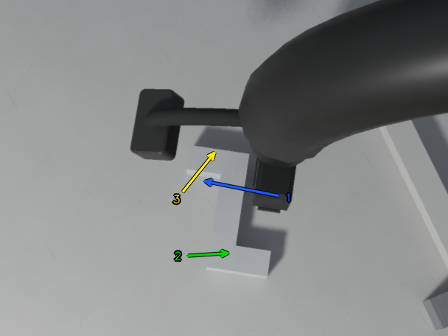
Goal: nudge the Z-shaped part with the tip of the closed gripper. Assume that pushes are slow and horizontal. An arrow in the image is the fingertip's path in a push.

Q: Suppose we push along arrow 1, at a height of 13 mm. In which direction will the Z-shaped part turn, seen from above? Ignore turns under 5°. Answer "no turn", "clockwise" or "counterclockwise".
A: counterclockwise
